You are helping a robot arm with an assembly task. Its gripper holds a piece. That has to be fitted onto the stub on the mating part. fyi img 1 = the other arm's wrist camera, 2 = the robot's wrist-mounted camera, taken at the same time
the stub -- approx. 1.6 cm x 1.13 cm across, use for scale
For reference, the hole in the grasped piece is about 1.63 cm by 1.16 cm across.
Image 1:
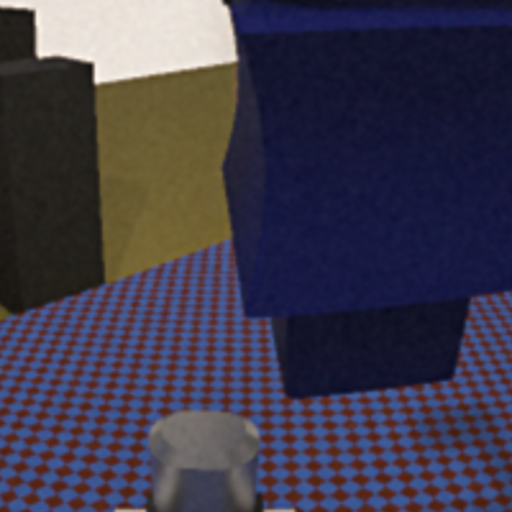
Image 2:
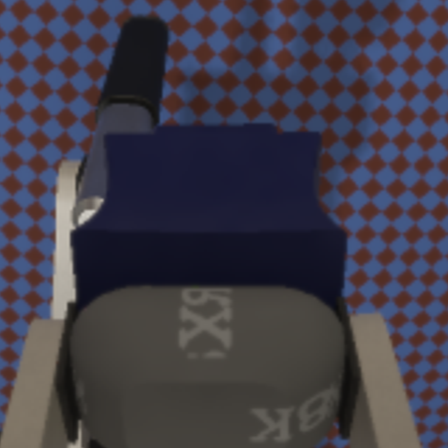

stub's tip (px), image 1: (203, 430)
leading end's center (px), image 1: (358, 344)
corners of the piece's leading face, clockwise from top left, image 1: (267, 310), (417, 295), (457, 380), (285, 401)
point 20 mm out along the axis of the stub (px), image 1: (202, 324)
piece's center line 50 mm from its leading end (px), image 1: (381, 43)
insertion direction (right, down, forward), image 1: [0.00, 0.91, 0.41]
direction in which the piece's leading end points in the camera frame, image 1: [0.04, 0.91, 0.41]
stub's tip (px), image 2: (104, 223)
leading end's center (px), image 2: (215, 168)
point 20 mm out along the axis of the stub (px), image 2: (94, 272)
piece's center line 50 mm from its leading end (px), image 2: (210, 305)
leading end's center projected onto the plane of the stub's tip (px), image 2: (215, 166)
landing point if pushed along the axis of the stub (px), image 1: (357, 350)

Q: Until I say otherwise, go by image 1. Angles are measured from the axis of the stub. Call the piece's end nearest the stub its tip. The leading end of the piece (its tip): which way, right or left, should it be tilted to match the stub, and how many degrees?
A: Left, 2°

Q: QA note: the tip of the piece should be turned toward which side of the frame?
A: Left

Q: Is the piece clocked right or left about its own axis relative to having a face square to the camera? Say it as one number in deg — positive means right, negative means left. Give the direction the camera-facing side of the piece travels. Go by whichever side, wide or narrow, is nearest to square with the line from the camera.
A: 17

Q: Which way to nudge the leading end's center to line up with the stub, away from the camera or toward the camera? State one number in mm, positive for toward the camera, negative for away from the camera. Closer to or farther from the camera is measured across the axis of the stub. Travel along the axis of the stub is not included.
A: 20.0

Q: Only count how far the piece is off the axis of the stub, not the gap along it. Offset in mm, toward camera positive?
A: -20.0 mm

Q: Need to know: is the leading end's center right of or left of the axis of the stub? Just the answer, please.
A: right

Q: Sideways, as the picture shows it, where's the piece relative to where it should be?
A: Too far right

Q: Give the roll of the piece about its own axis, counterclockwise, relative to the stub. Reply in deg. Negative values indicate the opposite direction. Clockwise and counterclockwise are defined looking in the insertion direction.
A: 5

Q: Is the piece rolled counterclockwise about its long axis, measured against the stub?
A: yes

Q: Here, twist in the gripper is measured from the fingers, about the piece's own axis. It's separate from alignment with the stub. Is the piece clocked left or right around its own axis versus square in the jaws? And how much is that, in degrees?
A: 0 deg

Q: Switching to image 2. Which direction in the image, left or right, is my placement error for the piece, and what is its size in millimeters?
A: Right, 23.6 mm

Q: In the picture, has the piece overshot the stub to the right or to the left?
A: It has overshot to the right.
